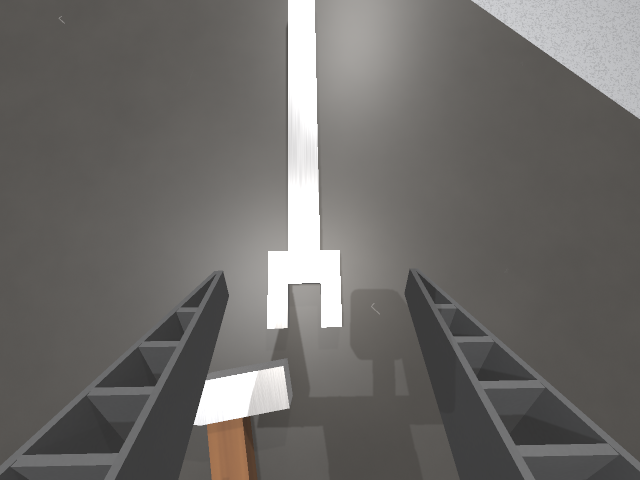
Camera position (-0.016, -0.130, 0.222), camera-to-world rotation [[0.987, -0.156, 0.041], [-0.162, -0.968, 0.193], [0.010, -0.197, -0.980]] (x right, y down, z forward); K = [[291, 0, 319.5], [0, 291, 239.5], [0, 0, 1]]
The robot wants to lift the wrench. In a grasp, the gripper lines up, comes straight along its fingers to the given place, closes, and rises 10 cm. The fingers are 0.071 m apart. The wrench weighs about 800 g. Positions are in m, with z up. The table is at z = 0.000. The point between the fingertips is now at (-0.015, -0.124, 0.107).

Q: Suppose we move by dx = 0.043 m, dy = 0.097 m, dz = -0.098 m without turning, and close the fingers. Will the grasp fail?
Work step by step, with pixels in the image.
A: Open fingertips: (305, 158) and (395, 158)
Their height above the table: 0.009 m
Way in: a finger hits the wrench at (305, 172).
Answer: Yes

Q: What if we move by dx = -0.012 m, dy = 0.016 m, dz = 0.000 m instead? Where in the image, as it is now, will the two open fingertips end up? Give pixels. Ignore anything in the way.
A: (191, 247) and (367, 245)

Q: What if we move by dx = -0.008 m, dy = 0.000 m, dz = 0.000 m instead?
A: (204, 287) and (386, 284)

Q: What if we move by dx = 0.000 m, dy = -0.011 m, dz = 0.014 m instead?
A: (216, 312) and (426, 309)

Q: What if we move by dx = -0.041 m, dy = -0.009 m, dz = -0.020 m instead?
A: (150, 320) and (309, 318)

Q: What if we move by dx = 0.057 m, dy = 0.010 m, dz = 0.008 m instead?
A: (368, 231) and (553, 229)

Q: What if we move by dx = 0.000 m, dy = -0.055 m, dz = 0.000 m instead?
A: (241, 438) and (440, 434)

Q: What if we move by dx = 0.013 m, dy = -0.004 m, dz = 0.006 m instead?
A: (256, 287) and (447, 284)
